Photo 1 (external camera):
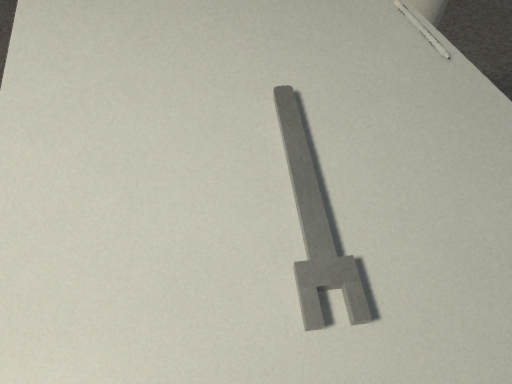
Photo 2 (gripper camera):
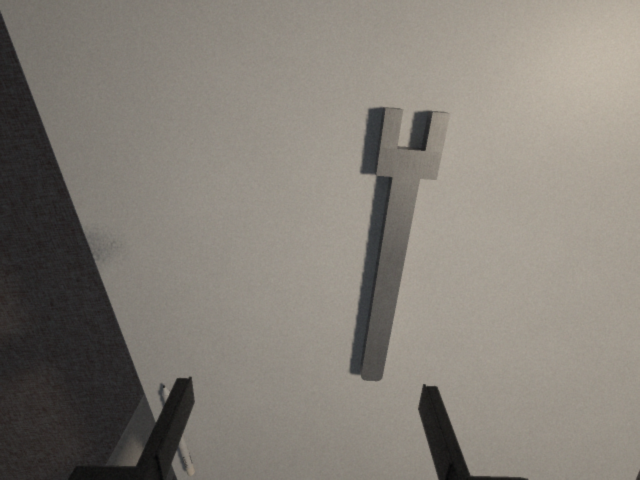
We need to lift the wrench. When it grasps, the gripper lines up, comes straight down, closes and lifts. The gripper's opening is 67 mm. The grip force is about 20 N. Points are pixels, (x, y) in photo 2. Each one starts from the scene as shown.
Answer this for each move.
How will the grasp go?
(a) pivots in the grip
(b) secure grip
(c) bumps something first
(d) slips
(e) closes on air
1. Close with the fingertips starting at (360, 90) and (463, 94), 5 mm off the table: e
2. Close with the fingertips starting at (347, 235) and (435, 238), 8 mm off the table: b
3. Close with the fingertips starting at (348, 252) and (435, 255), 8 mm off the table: b
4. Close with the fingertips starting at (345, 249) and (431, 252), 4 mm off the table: b
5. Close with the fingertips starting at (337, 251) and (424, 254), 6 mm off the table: b
